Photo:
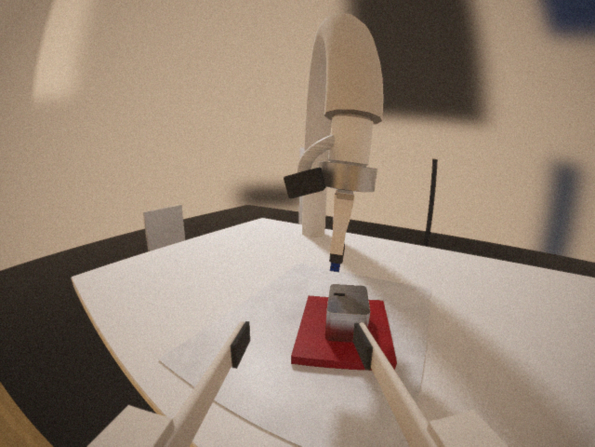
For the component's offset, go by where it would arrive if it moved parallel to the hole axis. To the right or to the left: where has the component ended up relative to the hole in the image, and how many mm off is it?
To the left, 8.1 mm
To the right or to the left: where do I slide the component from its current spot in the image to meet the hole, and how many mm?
To the right, 8.1 mm
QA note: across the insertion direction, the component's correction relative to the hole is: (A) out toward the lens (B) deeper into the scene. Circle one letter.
A
